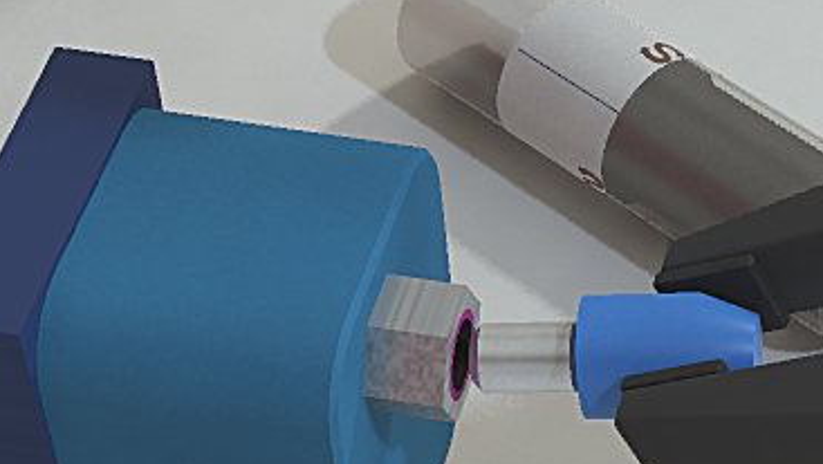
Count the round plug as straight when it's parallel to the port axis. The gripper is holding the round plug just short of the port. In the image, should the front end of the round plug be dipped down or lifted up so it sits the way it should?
up
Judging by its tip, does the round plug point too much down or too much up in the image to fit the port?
down
